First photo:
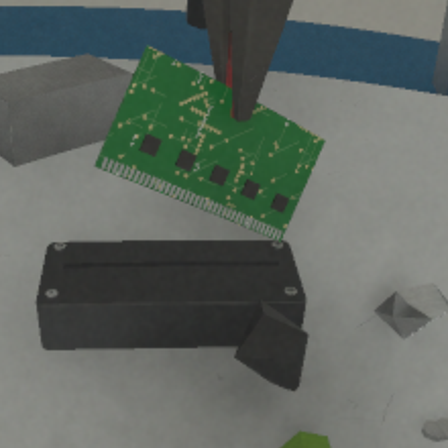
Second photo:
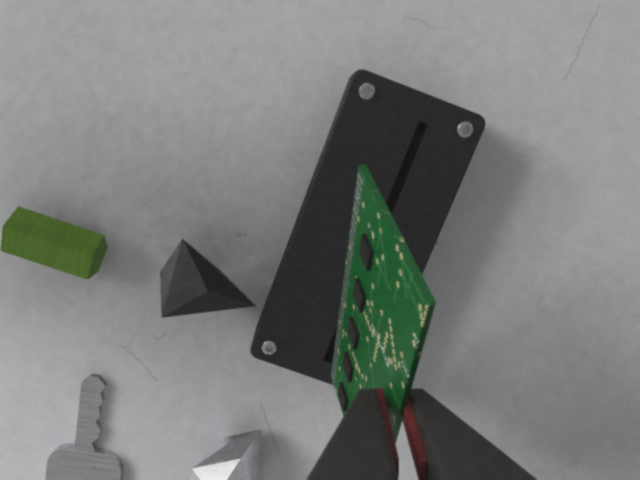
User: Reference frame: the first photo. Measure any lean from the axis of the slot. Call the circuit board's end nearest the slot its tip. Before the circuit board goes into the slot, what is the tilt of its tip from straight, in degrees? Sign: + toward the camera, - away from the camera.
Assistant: +27.2°
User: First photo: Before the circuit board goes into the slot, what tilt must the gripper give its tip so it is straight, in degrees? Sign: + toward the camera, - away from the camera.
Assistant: -27.2°
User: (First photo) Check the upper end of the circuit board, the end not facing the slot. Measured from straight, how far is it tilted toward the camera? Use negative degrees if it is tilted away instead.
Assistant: -27.2°
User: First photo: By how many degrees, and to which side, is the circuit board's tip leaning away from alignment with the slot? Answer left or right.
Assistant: 21.2 degrees, left
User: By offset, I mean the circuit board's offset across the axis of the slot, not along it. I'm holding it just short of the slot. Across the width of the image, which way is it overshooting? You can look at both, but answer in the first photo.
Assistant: To the right.
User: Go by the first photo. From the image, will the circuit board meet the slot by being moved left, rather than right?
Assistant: Yes
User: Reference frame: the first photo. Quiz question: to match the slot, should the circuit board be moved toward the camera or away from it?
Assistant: Away from it
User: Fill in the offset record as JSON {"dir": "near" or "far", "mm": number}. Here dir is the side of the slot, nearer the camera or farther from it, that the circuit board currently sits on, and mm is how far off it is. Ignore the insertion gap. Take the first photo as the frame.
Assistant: {"dir": "near", "mm": 7.3}
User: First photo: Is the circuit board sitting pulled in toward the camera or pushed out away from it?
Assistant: Pulled in toward the camera, 7.3 mm.
